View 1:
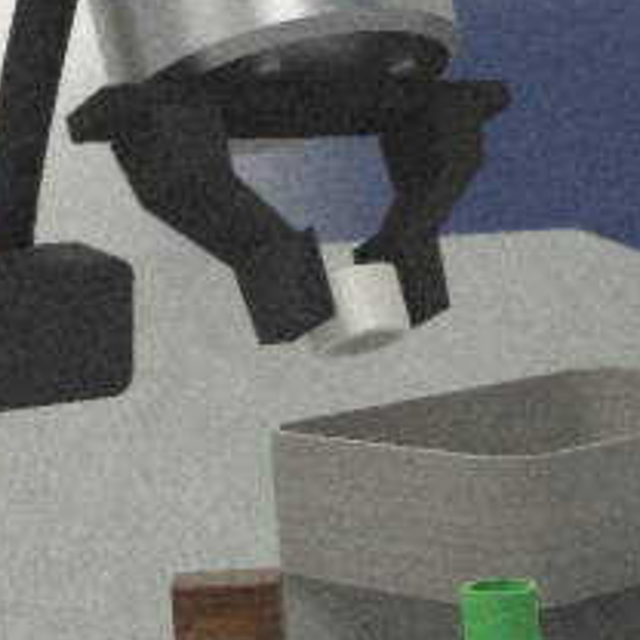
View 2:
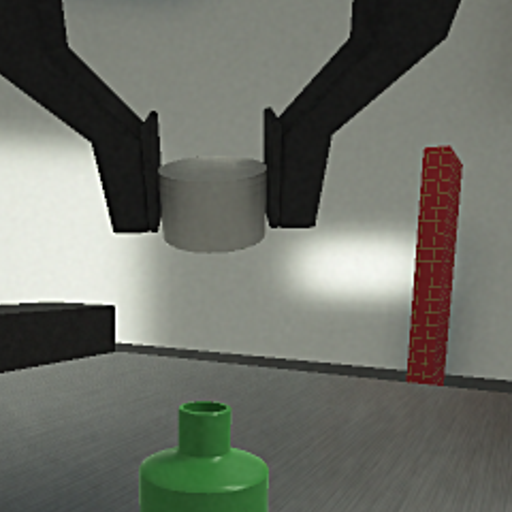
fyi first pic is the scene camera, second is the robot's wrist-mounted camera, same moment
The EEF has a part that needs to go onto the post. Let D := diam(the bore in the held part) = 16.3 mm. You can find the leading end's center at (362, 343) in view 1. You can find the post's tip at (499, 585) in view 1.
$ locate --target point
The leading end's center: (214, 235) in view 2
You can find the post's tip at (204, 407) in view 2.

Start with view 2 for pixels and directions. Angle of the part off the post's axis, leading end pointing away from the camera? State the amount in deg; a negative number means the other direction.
22
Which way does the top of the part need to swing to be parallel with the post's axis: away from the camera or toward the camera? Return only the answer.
away
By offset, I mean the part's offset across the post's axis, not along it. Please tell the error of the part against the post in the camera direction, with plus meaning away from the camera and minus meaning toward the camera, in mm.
-38.2 mm
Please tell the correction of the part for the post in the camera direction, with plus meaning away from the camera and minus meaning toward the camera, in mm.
+38.2 mm
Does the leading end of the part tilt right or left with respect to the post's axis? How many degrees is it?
right, 3 degrees
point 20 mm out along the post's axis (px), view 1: (494, 488)
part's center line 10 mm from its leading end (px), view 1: (350, 297)
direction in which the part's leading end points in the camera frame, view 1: [0.26, 0.97, -0.03]
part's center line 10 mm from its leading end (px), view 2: (212, 186)
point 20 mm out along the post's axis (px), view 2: (205, 338)
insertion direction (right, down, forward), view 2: [-0.01, 0.99, 0.17]
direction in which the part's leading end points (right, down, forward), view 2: [0.03, 0.85, 0.53]
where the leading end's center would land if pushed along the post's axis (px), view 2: (210, 449)
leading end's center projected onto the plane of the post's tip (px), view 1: (376, 563)
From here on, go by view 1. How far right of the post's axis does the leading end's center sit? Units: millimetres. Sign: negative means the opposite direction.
-25.2
